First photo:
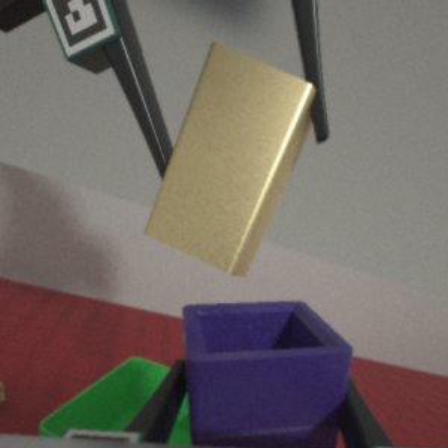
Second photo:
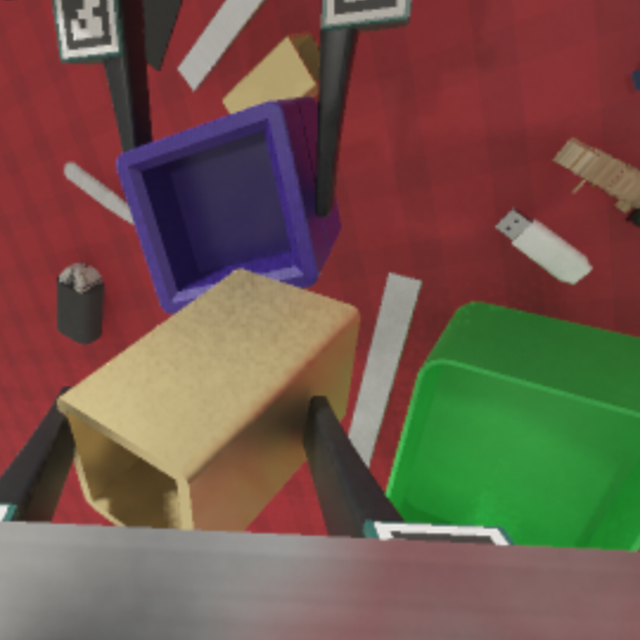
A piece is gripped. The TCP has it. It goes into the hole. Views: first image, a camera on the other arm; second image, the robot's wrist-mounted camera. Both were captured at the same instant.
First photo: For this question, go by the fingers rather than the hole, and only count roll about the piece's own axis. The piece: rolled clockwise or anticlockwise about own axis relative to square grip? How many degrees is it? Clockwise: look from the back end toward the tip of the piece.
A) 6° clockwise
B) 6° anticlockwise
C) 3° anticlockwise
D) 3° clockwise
B
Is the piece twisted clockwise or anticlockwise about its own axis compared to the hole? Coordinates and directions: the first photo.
Clockwise
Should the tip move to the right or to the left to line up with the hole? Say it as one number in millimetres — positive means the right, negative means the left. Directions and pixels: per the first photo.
+17.4
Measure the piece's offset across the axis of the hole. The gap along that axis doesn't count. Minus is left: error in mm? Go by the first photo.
-17.4 mm
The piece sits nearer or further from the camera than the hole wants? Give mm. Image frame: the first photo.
Further, 26.7 mm.
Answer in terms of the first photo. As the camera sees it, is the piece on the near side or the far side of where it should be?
the far side
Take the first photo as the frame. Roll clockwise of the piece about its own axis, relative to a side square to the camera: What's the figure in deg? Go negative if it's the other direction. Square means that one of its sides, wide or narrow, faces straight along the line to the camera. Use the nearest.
+14
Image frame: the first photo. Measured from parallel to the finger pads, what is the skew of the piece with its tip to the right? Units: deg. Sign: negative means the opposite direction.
-38
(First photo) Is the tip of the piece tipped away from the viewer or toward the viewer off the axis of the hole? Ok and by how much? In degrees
Toward, 10°
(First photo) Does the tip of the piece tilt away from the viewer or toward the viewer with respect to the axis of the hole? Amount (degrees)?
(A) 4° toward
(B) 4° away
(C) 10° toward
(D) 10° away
C
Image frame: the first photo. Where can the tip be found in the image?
(199, 257)
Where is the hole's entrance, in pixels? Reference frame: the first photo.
(257, 324)
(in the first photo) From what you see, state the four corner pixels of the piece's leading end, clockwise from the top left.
(140, 232), (173, 243), (246, 277), (233, 276)
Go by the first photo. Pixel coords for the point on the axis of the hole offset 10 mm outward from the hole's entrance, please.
(258, 289)
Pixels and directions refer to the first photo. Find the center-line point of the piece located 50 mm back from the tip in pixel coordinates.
(264, 97)
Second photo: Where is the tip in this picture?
(289, 344)
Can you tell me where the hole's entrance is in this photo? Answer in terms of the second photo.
(214, 219)
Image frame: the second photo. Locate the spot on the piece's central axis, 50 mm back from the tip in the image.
(133, 487)
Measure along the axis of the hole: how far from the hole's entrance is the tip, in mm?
13.2 mm
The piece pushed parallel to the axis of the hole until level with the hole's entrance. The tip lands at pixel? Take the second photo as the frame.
(299, 323)
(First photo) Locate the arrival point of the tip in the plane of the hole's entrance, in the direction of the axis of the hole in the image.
(200, 296)
